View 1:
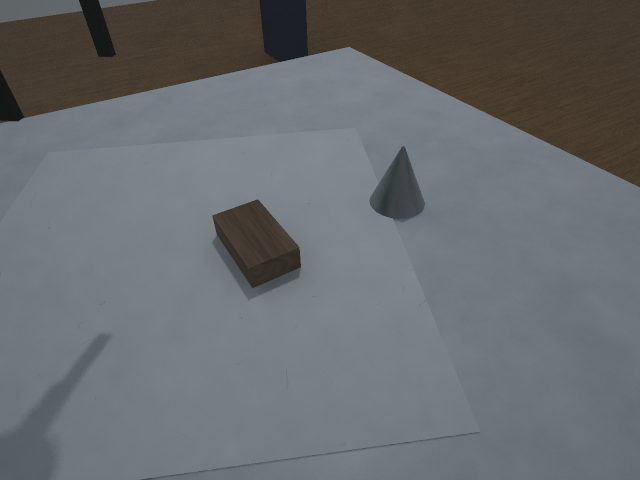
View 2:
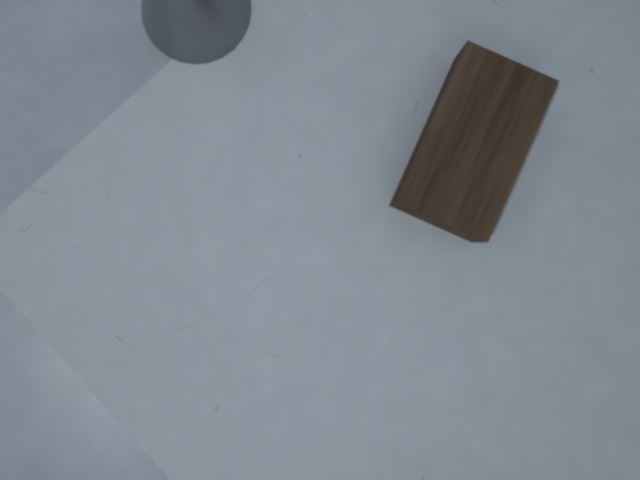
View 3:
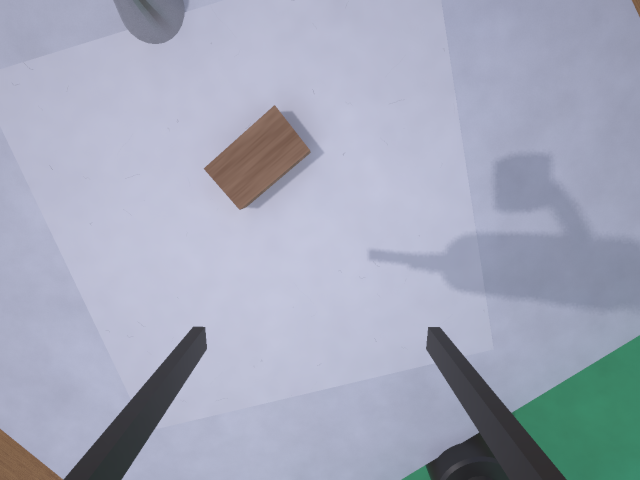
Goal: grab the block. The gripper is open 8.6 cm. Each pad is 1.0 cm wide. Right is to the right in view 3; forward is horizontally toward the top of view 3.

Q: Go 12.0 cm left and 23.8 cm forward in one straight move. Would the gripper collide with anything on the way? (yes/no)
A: no
